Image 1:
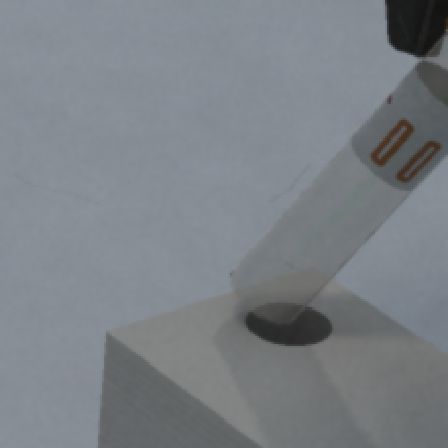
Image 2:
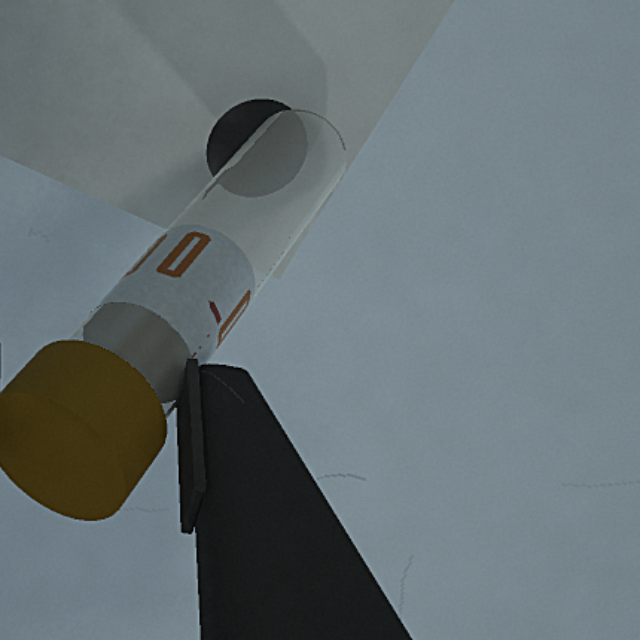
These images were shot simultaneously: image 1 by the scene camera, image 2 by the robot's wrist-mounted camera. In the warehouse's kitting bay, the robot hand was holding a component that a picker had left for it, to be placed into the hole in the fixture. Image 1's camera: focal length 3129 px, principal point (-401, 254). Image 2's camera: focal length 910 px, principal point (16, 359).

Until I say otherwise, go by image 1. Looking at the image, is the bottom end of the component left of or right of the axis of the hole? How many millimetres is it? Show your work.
Tip at (259, 299), hole at (288, 324)
Gap along the axis ≈ 3.6 mm
Pushed straight in, it lands at (257, 315)
Its miss has a component of 32.2 px left
Scale that way ≈ 5.52 px/mm
Offset = 32.2 / 5.52 = 5.8 mm
Final answer: 5.8 mm left
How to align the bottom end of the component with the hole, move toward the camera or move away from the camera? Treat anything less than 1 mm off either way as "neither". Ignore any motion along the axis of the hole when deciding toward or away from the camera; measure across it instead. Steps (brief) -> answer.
Image 1: tip at (259, 299), hole at (288, 324)
Image 2: tip at (300, 151), hole at (256, 149)
Let g be the gap along the axis, d the offset away from image 1's camera, and s the offset to the right in image 1
s ≈ -5.8 mm
In image 1 it looks 4.1 mm out along the axis: 0.86 g + 0.5 d = 4.1
In image 2 it looks 3.9 mm out along the axis: 0.31 g + 0.94 d - 0.17 s = 3.9
Solving: g = 3.7 mm, d = 1.9 mm
Final answer: Toward
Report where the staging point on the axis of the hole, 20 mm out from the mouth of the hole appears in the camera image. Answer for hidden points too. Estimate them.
(299, 229)
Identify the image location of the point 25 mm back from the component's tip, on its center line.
(344, 205)
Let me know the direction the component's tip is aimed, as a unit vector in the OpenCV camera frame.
[-0.50, 0.68, 0.53]
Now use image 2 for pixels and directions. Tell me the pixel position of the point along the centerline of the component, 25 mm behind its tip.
(236, 231)
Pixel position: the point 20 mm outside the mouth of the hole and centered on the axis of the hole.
(279, 187)
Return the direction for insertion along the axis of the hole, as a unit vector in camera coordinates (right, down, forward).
[0.08, -0.47, 0.88]
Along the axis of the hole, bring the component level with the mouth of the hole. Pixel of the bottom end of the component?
(296, 145)
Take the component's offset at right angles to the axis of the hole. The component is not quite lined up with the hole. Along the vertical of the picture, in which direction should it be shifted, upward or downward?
Downward
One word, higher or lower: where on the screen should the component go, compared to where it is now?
lower
